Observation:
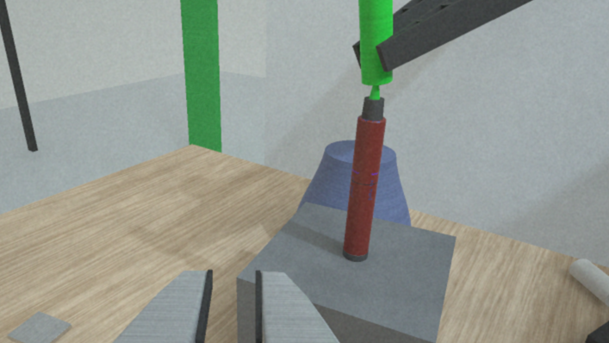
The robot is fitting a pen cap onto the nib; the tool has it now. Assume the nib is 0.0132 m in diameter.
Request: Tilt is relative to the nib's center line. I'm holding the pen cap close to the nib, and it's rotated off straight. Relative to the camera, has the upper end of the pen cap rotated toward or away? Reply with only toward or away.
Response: toward
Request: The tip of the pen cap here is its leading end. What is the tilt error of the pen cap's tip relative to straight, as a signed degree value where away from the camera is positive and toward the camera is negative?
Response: +5°
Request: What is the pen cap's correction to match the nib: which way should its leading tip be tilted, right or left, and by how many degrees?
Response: Left, 8 degrees
